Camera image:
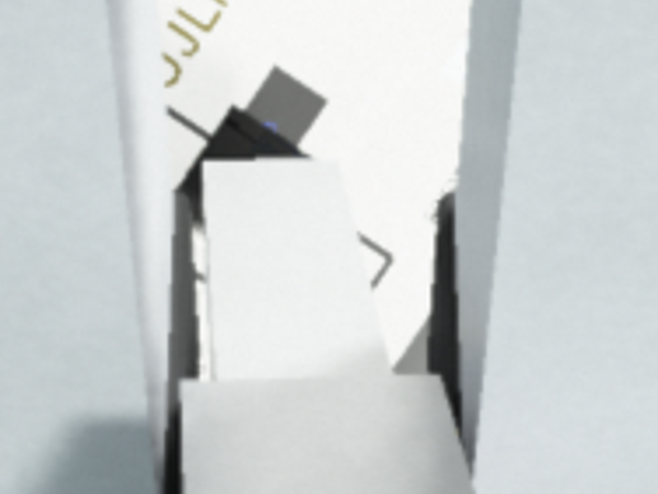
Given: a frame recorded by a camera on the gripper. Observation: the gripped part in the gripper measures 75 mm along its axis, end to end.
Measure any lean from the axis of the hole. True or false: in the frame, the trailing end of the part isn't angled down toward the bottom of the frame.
False
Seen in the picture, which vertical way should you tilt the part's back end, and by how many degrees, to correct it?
Up, 5°
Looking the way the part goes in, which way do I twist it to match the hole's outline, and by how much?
Clockwise, 36°
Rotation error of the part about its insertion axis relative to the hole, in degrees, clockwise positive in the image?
-36
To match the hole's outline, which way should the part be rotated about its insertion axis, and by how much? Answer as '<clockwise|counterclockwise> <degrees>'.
clockwise 36
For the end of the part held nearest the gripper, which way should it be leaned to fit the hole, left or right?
right
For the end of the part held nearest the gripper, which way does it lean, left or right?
left
